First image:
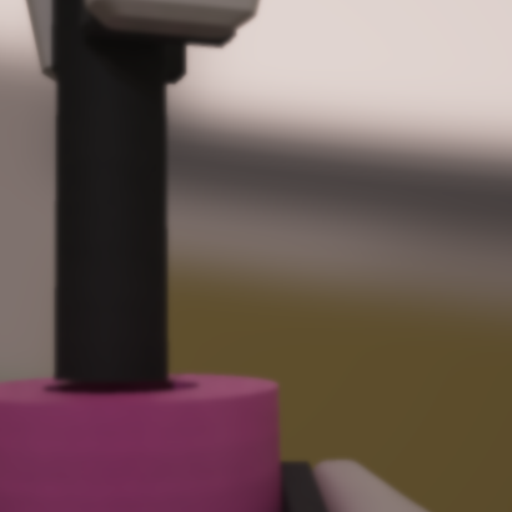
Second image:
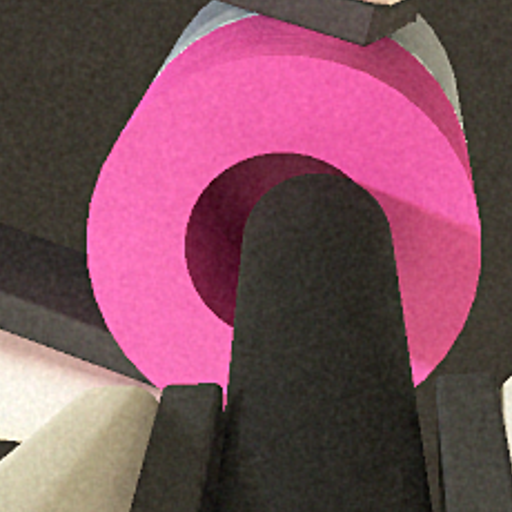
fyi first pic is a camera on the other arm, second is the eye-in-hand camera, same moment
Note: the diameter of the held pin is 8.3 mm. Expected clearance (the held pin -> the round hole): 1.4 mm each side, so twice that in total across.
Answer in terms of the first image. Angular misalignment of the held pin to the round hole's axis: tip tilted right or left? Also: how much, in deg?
1.1° left
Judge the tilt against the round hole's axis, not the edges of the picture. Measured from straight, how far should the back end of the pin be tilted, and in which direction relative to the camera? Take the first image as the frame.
3.1°, toward the camera
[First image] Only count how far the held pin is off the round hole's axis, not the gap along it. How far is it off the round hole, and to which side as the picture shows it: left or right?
0.7 mm to the left
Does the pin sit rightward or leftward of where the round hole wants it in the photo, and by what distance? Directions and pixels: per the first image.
Leftward, 0.7 mm
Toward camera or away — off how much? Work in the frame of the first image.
1.8 mm away from the camera.
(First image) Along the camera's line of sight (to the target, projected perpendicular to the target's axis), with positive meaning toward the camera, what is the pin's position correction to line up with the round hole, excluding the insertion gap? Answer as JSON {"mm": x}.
{"mm": 1.8}
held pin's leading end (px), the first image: (111, 379)
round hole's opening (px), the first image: (121, 386)
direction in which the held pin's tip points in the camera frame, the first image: [0.00, 0.99, -0.11]
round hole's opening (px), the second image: (283, 248)
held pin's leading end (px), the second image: (317, 244)
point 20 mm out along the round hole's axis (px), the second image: (255, 395)
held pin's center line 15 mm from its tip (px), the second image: (319, 357)
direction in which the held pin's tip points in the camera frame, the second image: [-0.03, -0.22, 0.97]
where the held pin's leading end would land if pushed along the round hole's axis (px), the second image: (317, 242)
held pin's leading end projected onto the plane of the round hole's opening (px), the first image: (111, 384)
